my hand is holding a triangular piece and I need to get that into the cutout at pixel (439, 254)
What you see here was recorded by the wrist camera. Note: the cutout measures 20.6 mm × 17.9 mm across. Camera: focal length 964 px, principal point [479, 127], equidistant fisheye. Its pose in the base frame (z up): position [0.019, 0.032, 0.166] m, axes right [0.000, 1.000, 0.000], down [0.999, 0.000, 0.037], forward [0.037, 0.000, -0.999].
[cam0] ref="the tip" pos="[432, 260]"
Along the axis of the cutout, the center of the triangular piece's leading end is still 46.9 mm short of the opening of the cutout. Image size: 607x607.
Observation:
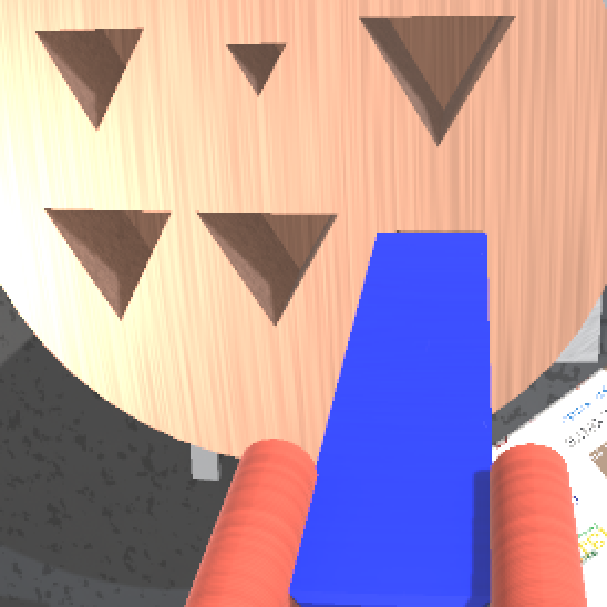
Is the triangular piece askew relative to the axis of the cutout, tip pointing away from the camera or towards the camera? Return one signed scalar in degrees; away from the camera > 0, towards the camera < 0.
0
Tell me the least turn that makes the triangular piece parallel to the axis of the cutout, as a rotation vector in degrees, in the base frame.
[0, 0, 0]
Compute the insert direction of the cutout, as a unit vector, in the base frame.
[-0.22, 0.00, -0.98]
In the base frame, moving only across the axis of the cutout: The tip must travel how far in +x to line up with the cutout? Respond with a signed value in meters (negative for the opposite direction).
0.018
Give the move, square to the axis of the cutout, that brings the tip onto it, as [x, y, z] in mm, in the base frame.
[17.7, -0.8, -4.0]
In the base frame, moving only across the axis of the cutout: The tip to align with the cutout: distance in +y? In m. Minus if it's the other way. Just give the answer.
-0.001
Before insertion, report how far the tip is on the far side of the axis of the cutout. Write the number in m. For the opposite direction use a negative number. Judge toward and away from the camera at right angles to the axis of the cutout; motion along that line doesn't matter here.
-0.018
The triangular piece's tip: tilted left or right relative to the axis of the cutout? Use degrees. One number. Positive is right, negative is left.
0
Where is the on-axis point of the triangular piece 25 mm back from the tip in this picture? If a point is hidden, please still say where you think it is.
[425, 320]
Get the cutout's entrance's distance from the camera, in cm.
23.0 cm
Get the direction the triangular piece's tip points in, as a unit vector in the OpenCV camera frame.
[0.00, -0.26, 0.97]
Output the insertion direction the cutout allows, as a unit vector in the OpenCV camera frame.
[0.00, -0.26, 0.97]
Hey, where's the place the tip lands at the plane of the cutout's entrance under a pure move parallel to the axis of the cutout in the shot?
[441, 182]
